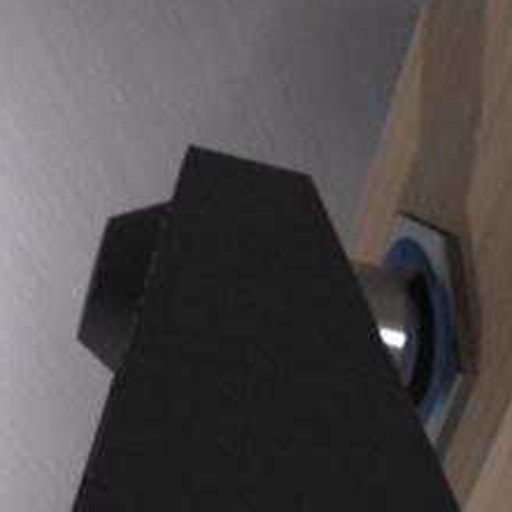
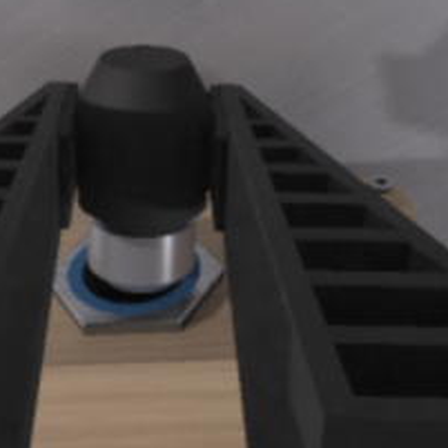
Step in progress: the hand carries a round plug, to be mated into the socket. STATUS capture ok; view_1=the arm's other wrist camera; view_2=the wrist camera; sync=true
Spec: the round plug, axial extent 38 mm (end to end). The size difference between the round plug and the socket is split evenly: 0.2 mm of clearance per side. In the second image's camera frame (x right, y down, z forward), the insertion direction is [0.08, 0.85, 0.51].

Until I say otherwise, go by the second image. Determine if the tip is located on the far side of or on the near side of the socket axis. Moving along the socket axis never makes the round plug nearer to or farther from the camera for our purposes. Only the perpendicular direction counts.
Near side
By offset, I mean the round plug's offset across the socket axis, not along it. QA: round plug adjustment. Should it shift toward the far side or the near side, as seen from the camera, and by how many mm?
Far side, 4.3 mm
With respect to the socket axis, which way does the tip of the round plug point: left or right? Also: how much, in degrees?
Left, 6°
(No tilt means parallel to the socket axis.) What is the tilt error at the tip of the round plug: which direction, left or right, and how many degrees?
Left, 6°
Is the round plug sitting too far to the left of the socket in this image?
No
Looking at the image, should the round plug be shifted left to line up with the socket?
Yes
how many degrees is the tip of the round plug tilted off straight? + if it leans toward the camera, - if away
+10°
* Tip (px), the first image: (399, 349)
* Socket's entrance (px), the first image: (405, 332)
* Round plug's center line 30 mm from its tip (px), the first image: (162, 293)
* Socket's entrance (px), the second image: (133, 270)
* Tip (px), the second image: (141, 273)
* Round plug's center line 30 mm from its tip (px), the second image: (143, 108)
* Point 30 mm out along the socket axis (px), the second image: (118, 123)
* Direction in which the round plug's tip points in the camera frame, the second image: [-0.01, 0.93, 0.36]
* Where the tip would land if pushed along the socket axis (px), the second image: (142, 285)
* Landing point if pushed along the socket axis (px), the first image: (418, 349)
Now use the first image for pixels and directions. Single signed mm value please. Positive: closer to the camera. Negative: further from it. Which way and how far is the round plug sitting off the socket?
4.1
